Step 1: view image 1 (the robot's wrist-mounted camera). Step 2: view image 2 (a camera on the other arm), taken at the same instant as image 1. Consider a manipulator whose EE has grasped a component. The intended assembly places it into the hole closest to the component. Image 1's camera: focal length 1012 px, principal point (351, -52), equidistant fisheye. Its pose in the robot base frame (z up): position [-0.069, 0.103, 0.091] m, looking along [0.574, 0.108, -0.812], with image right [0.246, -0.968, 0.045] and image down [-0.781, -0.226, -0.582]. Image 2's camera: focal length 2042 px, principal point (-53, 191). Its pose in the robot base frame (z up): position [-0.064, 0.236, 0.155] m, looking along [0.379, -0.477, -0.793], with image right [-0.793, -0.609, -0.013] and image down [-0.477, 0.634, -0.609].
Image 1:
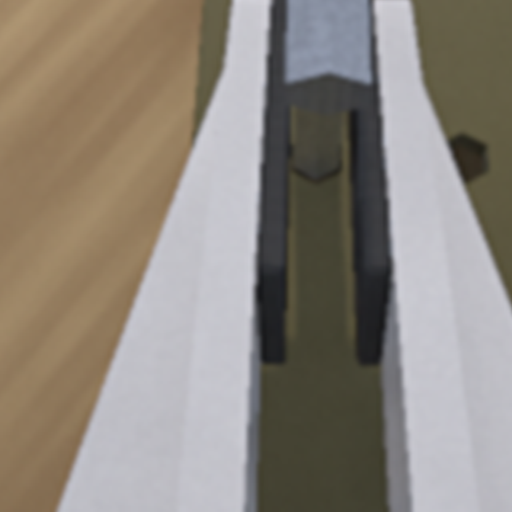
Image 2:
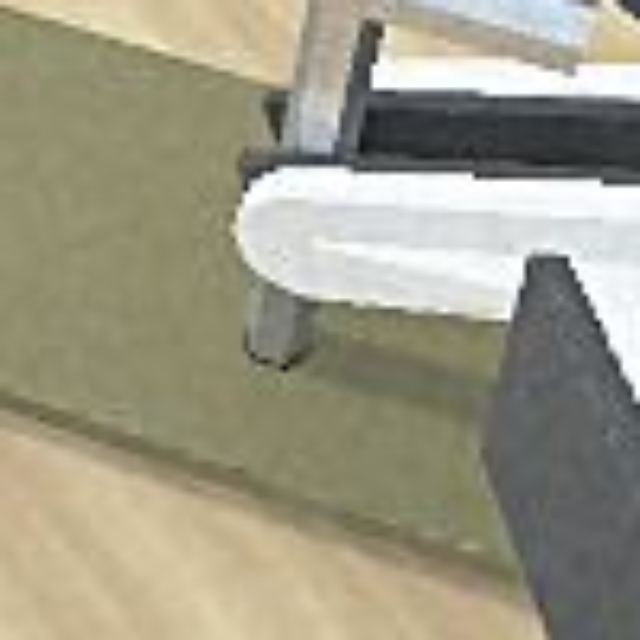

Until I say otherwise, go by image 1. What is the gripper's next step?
It's lined up and straight, so guide it straight in.

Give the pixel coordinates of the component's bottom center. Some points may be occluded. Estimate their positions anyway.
(315, 156)

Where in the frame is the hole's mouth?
(316, 157)

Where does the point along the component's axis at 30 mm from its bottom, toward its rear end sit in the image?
(320, 47)

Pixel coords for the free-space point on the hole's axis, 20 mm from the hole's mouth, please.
(319, 90)

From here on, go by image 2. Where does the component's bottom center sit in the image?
(275, 340)

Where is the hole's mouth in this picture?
(276, 340)

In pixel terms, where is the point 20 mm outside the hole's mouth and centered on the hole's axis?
(299, 234)

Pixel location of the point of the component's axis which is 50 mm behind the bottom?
(340, 40)

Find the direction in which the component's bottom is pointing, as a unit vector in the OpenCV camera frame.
[0.01, 0.61, 0.79]

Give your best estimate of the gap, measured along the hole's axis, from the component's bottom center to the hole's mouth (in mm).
0.2 mm

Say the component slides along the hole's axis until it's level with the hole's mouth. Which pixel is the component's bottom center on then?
(275, 341)

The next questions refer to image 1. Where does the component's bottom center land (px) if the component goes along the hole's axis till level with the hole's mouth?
(315, 156)

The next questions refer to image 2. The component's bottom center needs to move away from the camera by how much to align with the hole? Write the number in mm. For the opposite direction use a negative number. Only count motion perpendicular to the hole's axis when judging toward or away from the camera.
0.1

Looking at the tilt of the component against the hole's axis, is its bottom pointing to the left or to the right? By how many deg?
0°
